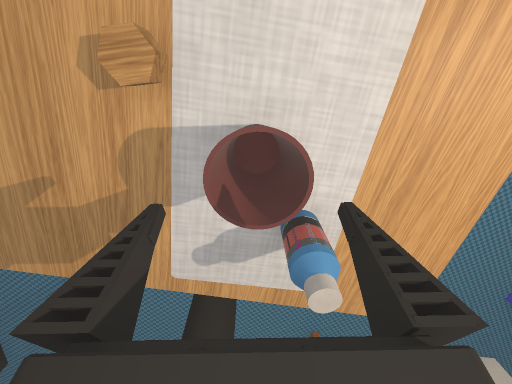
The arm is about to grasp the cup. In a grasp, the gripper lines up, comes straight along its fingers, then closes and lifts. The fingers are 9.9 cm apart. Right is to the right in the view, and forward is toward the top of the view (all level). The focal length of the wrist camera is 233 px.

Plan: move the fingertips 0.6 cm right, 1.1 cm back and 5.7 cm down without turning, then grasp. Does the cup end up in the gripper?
Yes

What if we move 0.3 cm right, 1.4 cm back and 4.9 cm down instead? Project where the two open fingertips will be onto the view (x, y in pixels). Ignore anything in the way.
(193, 193) and (318, 192)

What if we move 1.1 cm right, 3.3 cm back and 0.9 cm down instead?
(194, 245) and (344, 244)
